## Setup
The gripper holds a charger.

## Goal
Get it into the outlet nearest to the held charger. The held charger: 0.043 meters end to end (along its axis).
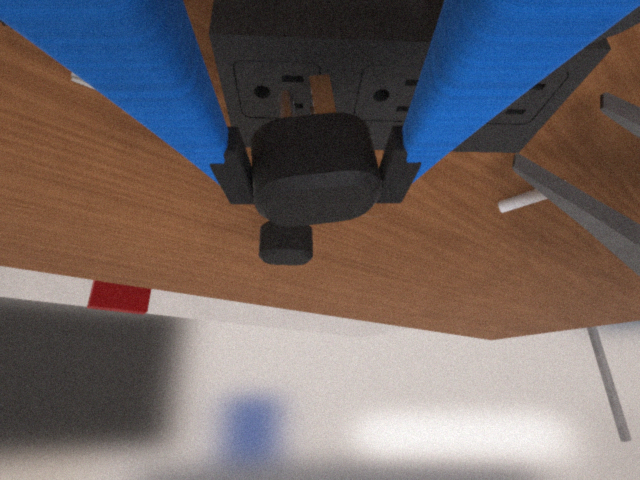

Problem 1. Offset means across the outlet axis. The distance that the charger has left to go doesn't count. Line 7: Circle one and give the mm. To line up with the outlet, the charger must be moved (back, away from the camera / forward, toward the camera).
Back, away from the camera, 9.9 mm
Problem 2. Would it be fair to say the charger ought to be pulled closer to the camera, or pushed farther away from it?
pushed
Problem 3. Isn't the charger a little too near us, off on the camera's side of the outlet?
Yes
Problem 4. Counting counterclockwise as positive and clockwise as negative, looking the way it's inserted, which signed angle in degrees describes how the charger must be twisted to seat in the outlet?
-3°
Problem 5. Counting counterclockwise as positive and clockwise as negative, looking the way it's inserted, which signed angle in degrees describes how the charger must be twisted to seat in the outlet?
-3°
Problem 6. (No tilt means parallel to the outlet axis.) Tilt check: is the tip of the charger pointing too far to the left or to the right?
left
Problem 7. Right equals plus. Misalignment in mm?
8.4 mm
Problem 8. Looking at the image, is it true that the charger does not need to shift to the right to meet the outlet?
Yes
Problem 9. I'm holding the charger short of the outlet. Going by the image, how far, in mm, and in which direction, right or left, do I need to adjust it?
8.4 mm, left
